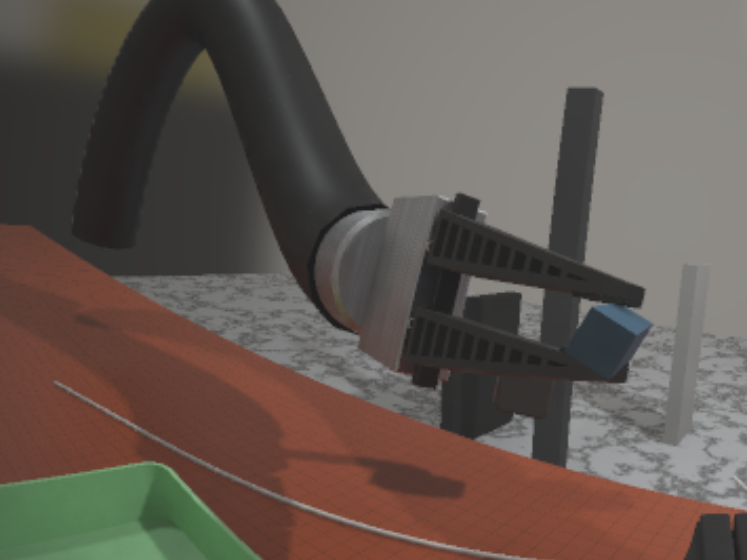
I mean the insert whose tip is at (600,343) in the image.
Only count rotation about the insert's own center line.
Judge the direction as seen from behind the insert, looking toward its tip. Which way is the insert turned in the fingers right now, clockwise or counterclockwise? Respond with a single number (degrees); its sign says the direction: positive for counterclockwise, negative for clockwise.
20.2
